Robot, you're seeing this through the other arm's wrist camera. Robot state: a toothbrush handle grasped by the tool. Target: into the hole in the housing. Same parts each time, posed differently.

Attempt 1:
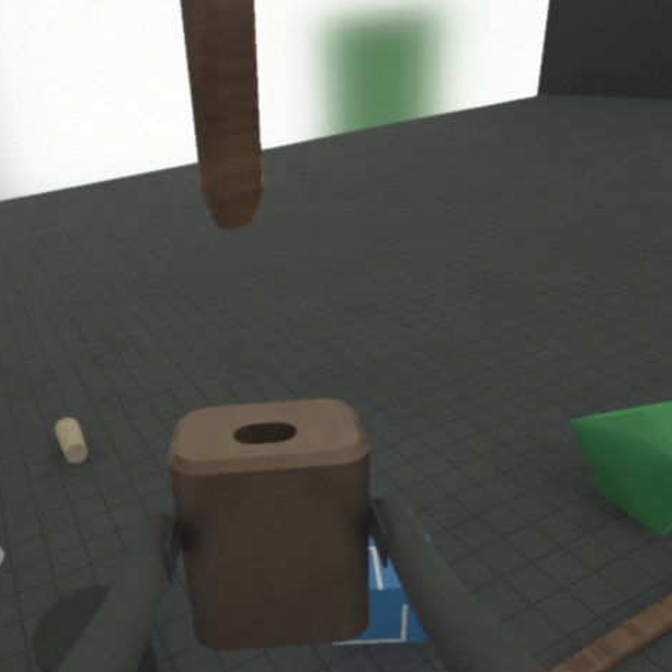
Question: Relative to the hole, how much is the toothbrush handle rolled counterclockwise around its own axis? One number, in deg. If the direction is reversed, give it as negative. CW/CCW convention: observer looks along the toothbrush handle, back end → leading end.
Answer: 28
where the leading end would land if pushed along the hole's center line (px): [254, 447]
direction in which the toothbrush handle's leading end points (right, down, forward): [0.04, 0.75, 0.66]

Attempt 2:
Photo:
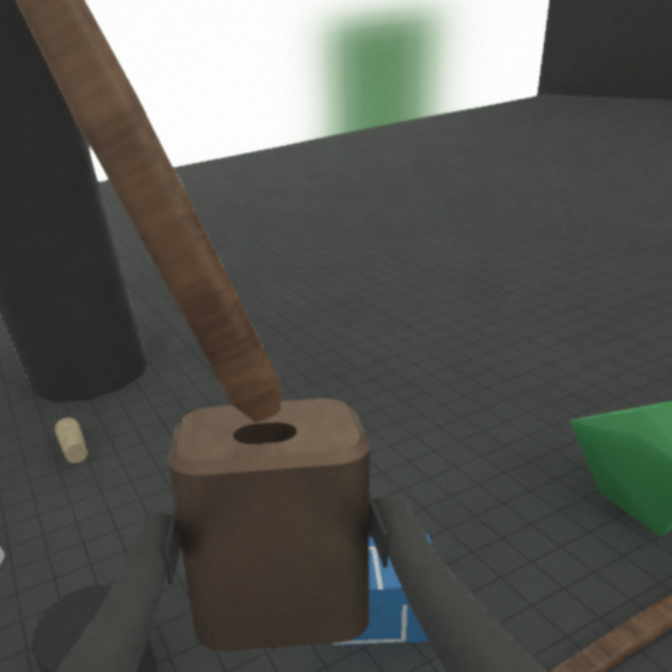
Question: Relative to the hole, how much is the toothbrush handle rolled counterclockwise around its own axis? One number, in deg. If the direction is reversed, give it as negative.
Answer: -2
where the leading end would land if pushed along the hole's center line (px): [268, 436]
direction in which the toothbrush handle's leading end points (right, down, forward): [0.42, 0.78, 0.46]

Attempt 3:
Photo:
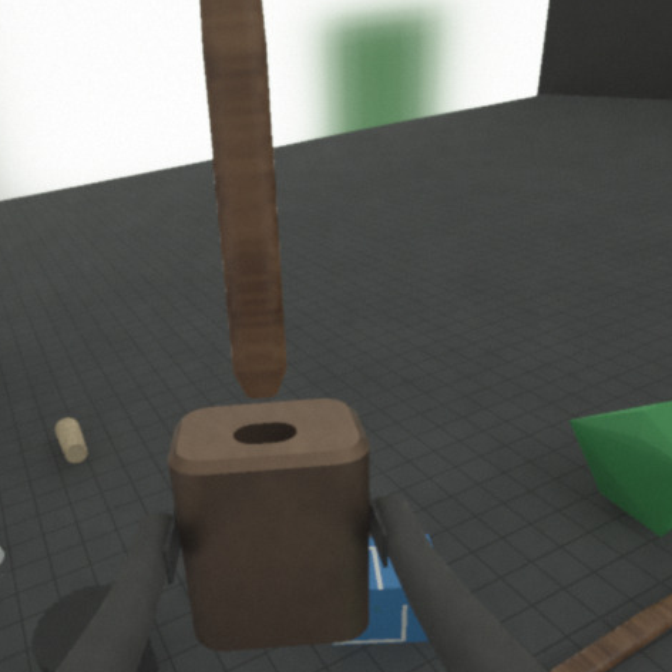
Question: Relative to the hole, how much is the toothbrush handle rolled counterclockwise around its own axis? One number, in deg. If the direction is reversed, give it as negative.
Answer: 0
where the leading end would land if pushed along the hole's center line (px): [264, 432]
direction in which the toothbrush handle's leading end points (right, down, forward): [0.07, 0.91, 0.42]

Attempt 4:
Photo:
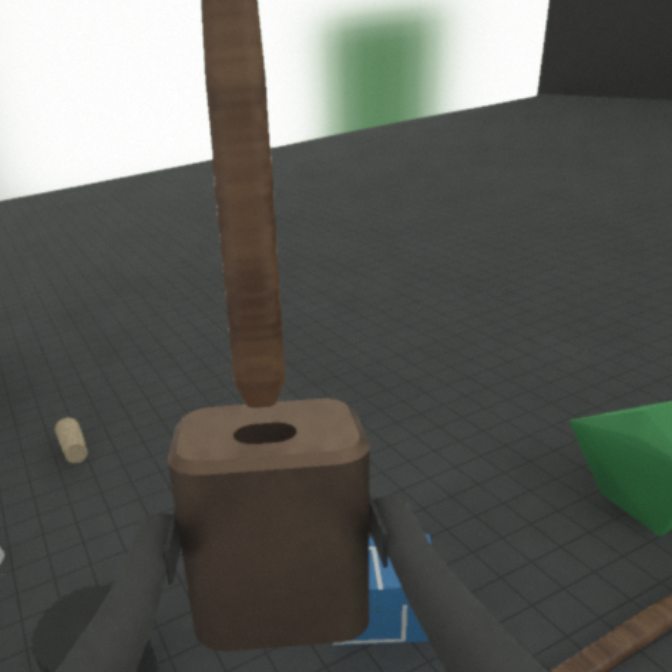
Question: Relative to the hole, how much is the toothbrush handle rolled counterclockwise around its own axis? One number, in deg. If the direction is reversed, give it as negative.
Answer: -2
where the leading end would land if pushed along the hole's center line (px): [263, 423]
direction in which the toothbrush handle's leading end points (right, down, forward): [0.07, 0.91, 0.42]

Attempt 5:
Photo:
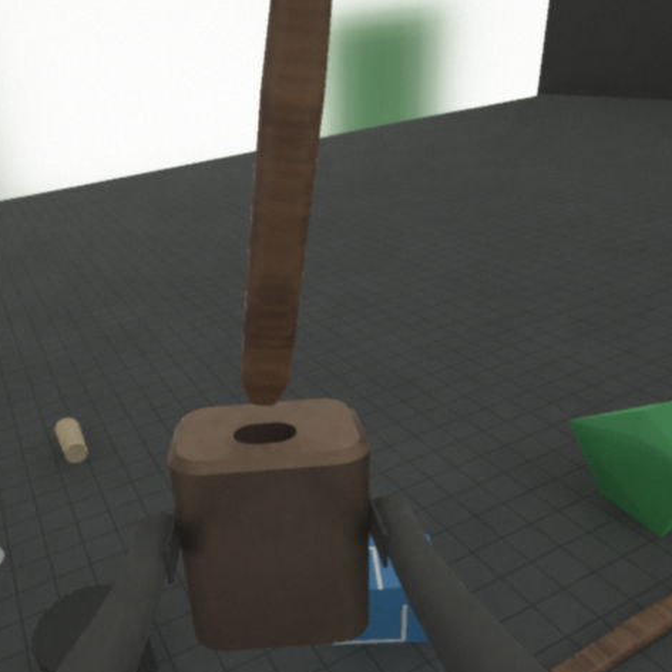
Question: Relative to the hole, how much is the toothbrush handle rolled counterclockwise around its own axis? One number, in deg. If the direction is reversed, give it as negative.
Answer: 1
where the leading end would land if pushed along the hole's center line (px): [264, 414]
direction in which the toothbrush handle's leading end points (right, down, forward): [-0.08, 0.80, 0.59]

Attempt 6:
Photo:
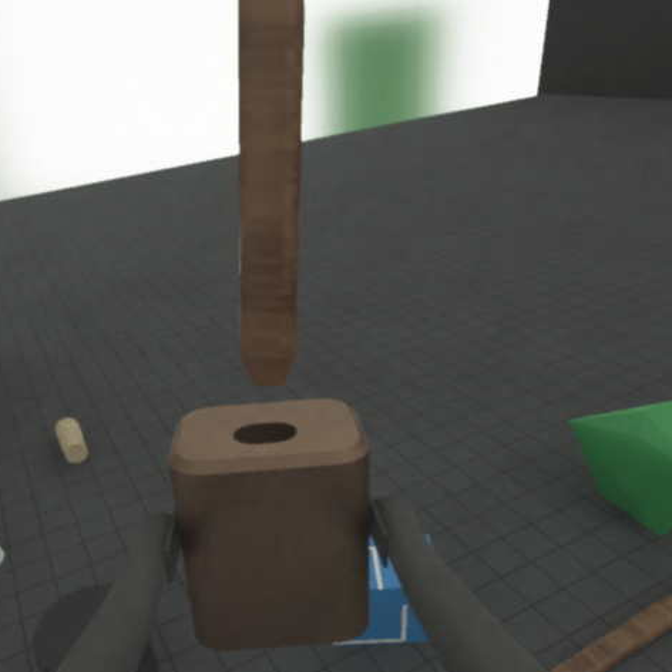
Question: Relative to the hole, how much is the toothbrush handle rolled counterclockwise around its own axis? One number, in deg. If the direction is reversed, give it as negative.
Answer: -13
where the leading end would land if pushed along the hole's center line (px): [271, 438]
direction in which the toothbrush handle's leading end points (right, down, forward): [-0.01, 0.91, 0.41]

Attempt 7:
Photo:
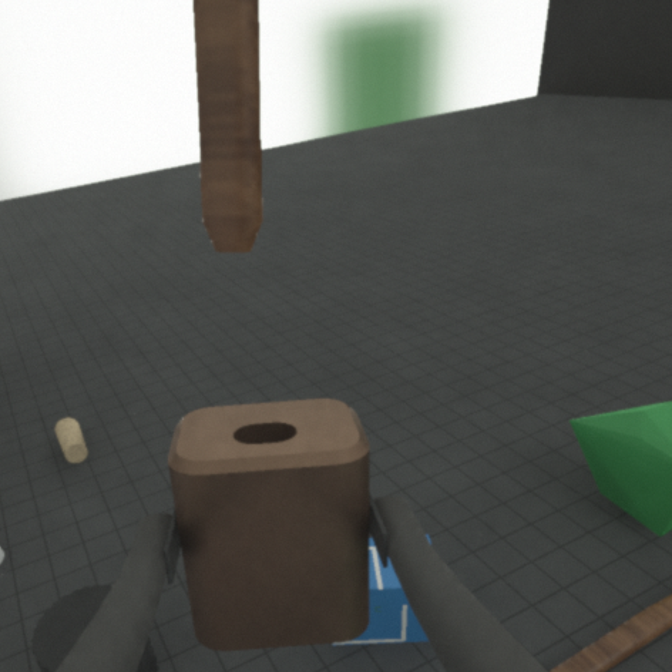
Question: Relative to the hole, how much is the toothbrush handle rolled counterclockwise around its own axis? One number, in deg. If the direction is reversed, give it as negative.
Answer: -21
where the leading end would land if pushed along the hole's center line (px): [250, 441]
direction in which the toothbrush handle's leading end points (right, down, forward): [0.01, 0.93, 0.38]

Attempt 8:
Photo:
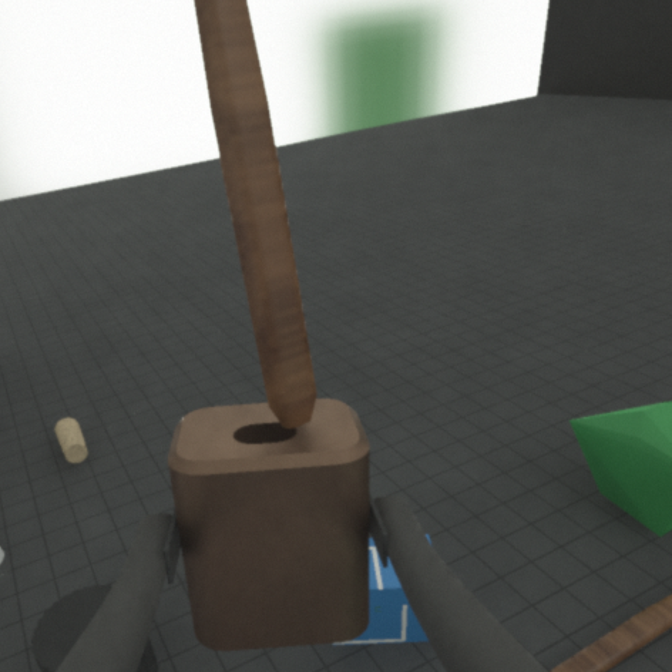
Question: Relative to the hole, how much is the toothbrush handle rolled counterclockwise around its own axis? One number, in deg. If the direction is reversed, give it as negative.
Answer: 28
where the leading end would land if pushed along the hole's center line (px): [297, 426]
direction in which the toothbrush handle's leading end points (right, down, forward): [0.19, 0.91, 0.38]
